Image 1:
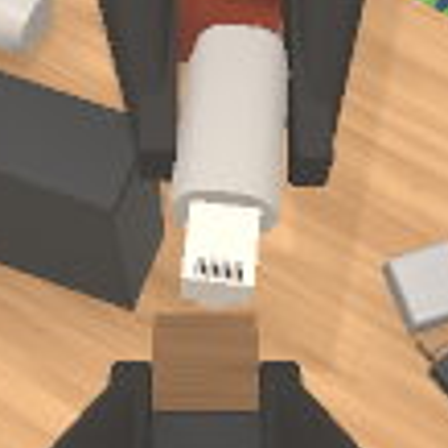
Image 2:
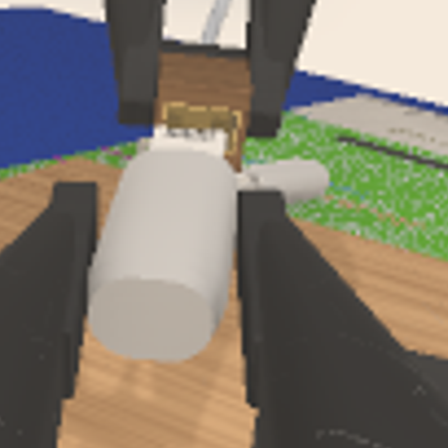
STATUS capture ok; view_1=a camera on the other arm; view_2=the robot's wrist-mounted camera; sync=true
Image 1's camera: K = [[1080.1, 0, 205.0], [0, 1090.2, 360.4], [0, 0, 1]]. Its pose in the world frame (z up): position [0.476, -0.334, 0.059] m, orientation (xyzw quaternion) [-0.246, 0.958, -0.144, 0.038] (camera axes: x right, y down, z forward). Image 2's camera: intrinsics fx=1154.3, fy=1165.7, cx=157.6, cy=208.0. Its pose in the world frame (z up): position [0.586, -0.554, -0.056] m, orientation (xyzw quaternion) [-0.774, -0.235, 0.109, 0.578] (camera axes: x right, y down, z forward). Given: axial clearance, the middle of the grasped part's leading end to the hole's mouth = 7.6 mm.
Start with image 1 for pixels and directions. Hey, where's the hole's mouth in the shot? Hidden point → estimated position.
(205, 333)
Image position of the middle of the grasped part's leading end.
(216, 292)
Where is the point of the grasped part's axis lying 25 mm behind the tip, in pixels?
(228, 166)
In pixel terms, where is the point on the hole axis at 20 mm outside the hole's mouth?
(205, 223)
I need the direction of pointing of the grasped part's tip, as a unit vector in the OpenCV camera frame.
[-0.09, 0.88, -0.46]
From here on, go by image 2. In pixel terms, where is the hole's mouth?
(200, 128)
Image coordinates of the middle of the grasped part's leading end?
(190, 147)
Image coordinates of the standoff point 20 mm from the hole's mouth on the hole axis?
(201, 176)
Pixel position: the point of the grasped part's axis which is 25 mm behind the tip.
(173, 219)
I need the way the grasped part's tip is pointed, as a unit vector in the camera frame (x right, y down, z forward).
[0.12, -0.46, 0.88]
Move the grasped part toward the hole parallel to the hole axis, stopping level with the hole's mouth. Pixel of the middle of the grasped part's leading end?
(190, 130)
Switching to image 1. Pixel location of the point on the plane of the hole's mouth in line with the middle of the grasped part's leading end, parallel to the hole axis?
(216, 334)
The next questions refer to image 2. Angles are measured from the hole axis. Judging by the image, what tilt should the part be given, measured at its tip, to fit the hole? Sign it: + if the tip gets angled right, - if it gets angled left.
-6°
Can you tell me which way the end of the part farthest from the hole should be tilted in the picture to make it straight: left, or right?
Right
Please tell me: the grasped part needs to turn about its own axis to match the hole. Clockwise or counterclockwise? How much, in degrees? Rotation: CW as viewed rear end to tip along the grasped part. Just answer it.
4° clockwise
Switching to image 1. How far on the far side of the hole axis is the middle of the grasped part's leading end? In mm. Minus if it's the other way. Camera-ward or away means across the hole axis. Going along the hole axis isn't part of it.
+0.5
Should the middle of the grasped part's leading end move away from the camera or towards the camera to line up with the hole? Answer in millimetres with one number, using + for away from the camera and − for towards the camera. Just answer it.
-0.5
